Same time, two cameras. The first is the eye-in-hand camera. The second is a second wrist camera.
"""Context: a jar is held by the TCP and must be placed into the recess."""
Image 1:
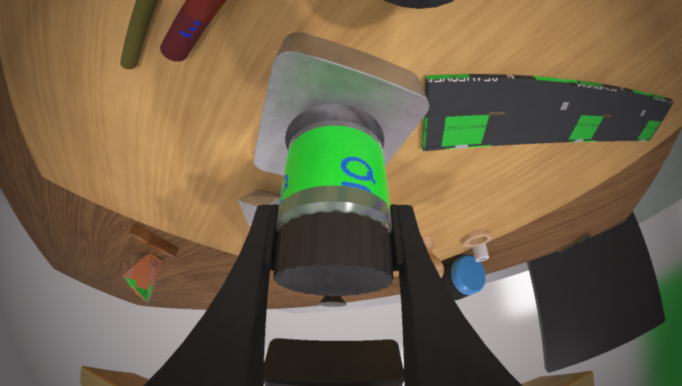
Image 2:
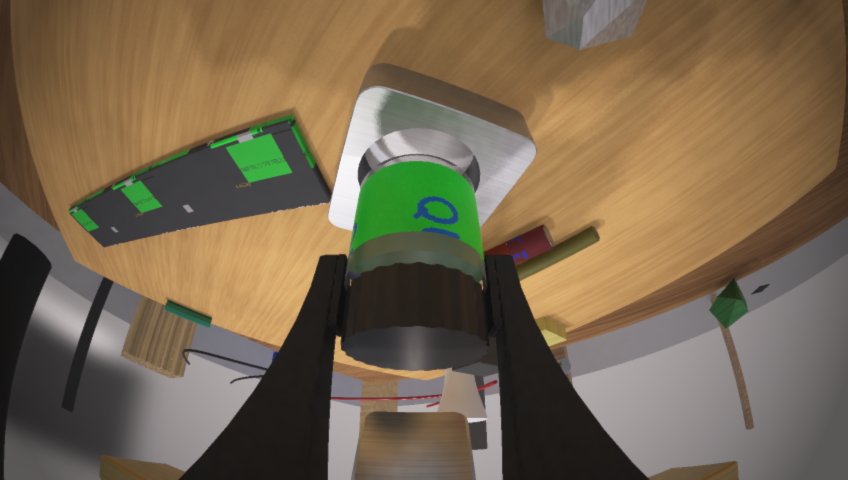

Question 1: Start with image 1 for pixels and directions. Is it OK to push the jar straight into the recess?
Yes. It's lined up and straight, so slide it straight in.
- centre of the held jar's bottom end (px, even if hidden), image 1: (335, 151)
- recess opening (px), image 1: (334, 143)
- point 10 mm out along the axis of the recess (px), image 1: (334, 165)
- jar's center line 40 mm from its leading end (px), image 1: (333, 270)
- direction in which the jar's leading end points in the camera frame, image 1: [0.00, -0.82, 0.57]
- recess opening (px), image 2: (418, 179)
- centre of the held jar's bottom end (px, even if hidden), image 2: (417, 194)
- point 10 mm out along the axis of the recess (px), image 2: (418, 205)
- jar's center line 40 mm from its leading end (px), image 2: (414, 337)
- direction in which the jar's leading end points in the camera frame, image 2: [0.00, -0.80, 0.60]
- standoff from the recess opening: 4.7 mm
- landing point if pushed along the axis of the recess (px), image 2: (417, 182)
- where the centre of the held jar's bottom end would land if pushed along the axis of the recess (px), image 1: (335, 141)
